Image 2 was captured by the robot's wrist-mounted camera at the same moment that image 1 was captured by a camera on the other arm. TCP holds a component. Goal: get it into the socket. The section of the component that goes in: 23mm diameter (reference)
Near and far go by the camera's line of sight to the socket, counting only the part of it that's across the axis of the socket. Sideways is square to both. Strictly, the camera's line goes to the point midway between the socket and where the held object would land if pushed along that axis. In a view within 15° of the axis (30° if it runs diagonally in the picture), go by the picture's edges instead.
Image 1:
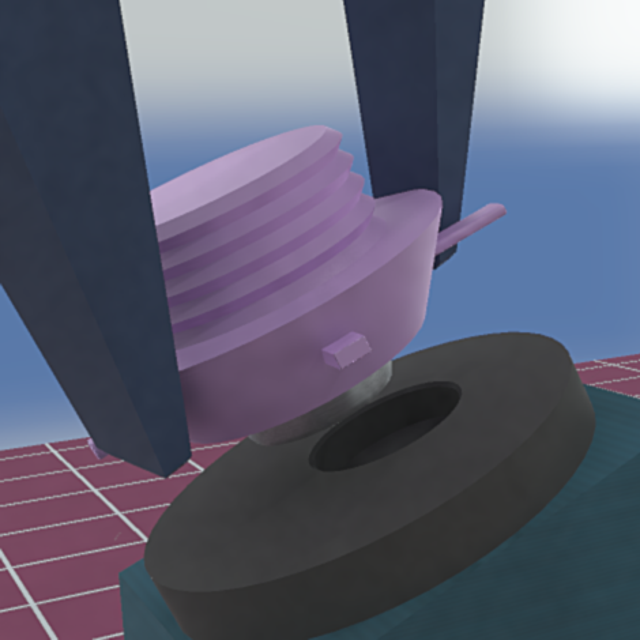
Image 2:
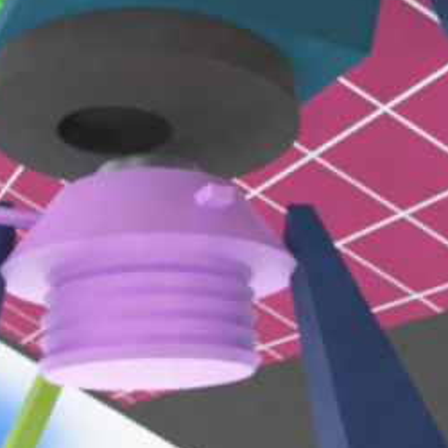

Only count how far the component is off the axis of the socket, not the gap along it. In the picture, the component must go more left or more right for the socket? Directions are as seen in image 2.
More left
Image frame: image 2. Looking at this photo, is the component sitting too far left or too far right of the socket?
It's sitting too far right.
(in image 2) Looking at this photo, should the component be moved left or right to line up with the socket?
It should be moved left.
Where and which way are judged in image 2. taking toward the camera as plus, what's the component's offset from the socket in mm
-0.9 mm
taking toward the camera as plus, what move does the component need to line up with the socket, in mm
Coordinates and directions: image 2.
+0.9 mm
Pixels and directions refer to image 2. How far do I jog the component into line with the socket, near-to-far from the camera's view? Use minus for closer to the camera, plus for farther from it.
-0.9 mm
